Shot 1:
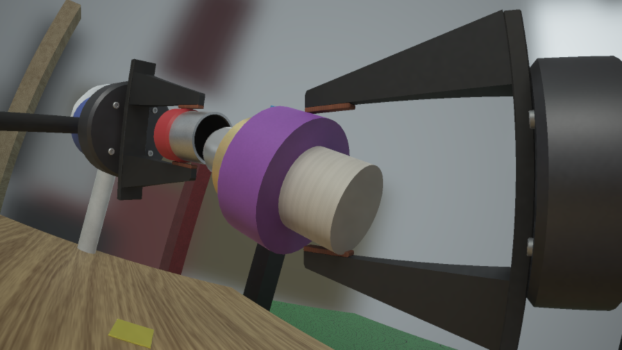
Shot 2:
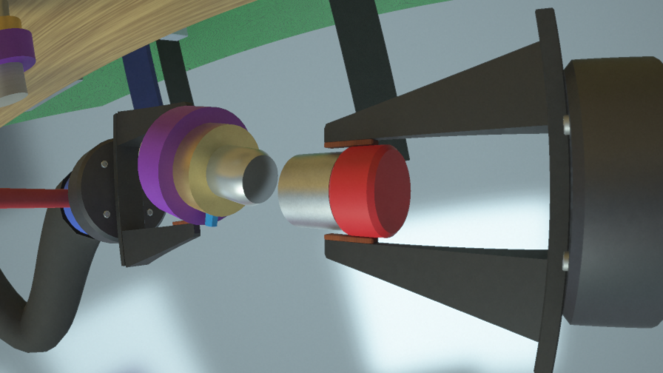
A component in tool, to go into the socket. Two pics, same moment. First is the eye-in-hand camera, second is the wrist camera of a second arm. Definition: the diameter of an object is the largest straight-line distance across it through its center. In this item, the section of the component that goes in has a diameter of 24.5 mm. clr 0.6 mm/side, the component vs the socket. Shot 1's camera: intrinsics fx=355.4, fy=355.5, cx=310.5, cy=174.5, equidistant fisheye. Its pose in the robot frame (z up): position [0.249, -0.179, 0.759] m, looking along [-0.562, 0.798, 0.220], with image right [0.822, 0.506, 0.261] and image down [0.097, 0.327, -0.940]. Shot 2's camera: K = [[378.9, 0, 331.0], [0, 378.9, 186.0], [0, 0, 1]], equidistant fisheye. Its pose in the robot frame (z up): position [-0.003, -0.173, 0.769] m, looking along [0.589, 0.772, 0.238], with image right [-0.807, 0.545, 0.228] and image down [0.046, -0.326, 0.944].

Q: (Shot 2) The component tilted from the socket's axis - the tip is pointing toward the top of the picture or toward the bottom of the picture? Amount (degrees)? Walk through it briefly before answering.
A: Tip at (260, 179)
50 mm back along its center line: (194, 162)
If it were straight, that would be at (193, 180)
The difference has a component of 17.9 px toward the top of the picture
At about 1.96 px/mm, that's 17.9 / 1.96 = 9.1 mm
Its tail end leans asin(9.1 / 50) = 10° that way, so its tip points toward the bottom of the picture
Answer: Down, 10 degrees

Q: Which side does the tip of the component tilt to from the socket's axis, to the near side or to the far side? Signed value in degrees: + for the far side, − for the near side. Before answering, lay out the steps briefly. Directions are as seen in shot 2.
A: Tip at (260, 179)
50 mm back along its center line: (194, 162)
If it were straight, that would be at (193, 180)
The difference has a component of 0.1 px to the far side
At about 1.59 px/mm, that's 0.1 / 1.59 = 0.1 mm
Its tail end leans asin(0.1 / 50) = 0° that way
Answer: 0

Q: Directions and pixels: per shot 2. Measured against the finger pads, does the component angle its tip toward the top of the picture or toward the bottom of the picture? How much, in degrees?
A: Down, 18 degrees

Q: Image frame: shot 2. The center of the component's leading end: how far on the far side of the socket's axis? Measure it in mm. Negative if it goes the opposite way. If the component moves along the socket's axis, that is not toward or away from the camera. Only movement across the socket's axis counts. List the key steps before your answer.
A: Shot 2: tip at (260, 179), socket at (302, 190)
Shot 1: tip at (219, 148), socket at (214, 138)
Let g be the gap along the axis, d the offset away from shot 2's camera, and s the offset downward in shot 2
s ≈ -4.7 mm
In shot 2 it looks 17.6 mm out along the axis: 0.77 g - 0.64 d - 0.01 s = 17.6
In shot 1 it looks 3.5 mm out along the axis: 0.63 g + 0.78 d = 3.5
Solving: g = 15.9 mm, d = -8.3 mm
Answer: -8.3
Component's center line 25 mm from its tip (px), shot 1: (253, 163)
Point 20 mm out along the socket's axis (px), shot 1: (238, 141)
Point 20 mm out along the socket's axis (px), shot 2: (267, 190)
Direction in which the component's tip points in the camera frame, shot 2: [0.80, 0.18, -0.57]
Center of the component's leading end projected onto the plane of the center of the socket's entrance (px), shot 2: (289, 178)
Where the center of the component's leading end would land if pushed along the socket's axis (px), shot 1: (201, 146)
